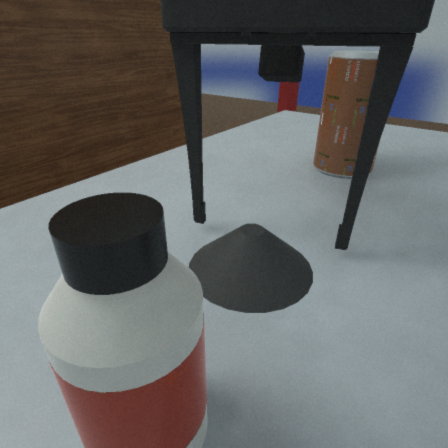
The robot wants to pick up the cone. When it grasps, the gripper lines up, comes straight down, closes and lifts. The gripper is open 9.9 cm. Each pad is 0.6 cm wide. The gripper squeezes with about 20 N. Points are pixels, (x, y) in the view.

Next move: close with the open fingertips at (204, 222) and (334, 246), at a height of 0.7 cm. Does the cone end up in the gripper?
No.
